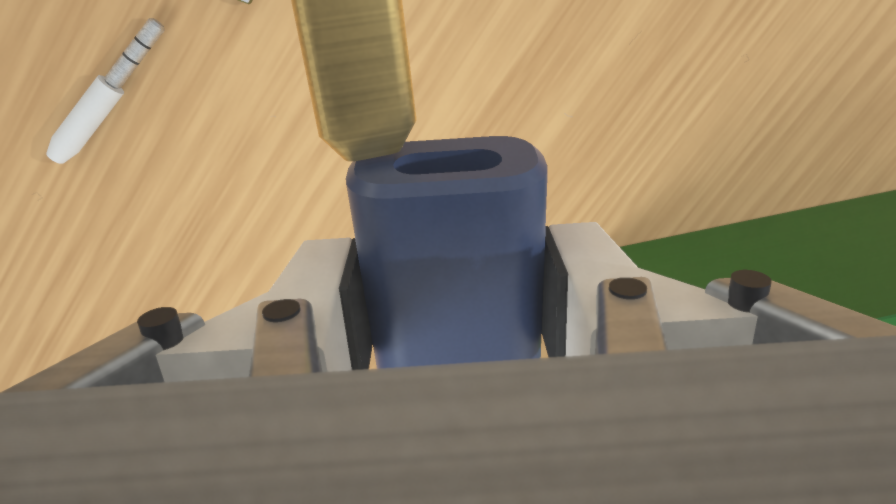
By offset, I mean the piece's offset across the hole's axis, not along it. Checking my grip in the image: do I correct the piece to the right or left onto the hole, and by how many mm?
Right, 10.7 mm

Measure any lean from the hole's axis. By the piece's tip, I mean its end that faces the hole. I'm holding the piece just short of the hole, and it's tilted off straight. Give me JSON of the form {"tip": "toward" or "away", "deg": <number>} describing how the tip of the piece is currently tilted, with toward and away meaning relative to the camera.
{"tip": "toward", "deg": 5}

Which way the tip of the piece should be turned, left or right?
It should be turned to the left.

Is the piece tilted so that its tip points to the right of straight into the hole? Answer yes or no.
yes

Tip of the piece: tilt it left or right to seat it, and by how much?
Left by 2°

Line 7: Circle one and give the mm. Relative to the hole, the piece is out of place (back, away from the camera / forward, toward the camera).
Back, away from the camera, 2.8 mm

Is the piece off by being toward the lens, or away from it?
Away from the lens, 2.8 mm.

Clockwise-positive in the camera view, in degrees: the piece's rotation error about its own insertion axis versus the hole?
-17°

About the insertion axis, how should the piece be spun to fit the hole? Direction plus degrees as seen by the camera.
CW 17°
